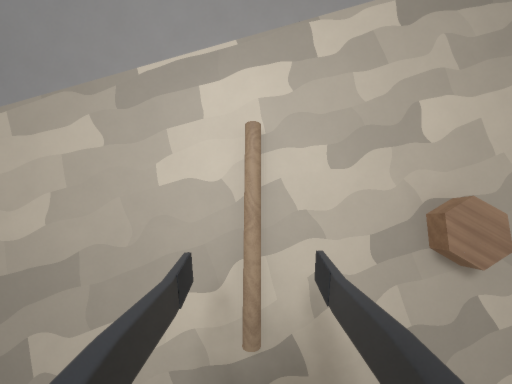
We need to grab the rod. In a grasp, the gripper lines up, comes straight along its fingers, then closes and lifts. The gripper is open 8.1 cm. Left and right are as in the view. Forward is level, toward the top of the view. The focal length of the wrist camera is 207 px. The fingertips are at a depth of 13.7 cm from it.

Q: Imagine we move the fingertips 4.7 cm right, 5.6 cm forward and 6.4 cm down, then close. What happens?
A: A finger hits the rod on the way in.

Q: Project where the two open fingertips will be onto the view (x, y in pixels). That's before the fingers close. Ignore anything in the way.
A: (260, 195) and (340, 195)

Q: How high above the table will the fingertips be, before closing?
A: 1.0 cm

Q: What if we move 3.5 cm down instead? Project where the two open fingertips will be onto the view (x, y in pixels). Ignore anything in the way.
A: (205, 257) and (302, 256)

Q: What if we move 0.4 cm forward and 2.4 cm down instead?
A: (201, 255) and (305, 253)

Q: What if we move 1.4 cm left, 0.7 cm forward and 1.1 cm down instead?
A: (178, 252) and (291, 251)

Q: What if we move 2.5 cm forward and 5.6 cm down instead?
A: (211, 226) and (296, 225)
